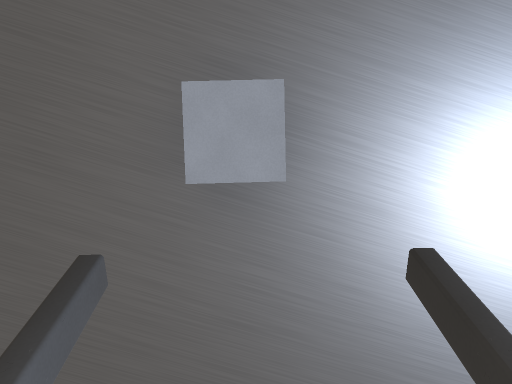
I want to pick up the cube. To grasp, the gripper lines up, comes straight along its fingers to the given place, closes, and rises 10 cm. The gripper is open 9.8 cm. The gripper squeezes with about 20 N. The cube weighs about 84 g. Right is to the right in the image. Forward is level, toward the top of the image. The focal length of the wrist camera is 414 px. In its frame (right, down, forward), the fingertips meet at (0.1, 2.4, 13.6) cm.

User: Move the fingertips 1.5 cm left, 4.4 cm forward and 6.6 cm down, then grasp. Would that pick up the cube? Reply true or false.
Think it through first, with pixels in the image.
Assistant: Open fingertips: (119, 139) and (324, 136)
Their height above the table: 3.2 cm
Way in: clear.
The fingers overlap it by 1.5 cm from their tips.
Width at the pads: 4.5 cm
Once gripped, the pads press on it head-on.
Weight: about 84 g
Center of mass: (235, 134)
The pads can hold that.
Answer: true

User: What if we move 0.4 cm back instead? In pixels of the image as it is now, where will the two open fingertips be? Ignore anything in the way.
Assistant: (108, 279) and (405, 273)

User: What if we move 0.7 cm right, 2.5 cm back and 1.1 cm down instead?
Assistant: (140, 329) and (411, 323)
